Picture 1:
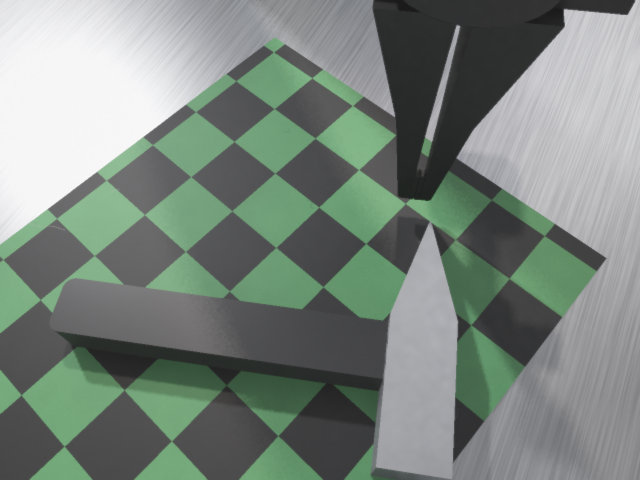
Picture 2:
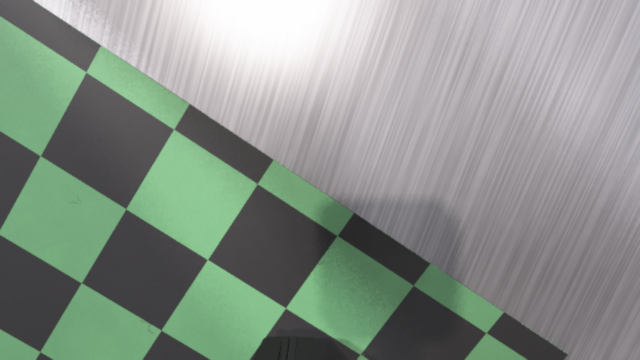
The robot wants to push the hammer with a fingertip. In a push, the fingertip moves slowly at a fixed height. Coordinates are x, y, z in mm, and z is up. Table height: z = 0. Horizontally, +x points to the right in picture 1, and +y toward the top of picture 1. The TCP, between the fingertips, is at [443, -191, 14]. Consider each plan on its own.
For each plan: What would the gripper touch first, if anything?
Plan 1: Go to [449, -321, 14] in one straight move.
The hammer
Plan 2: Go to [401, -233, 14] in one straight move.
Nothing
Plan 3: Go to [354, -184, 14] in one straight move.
Nothing
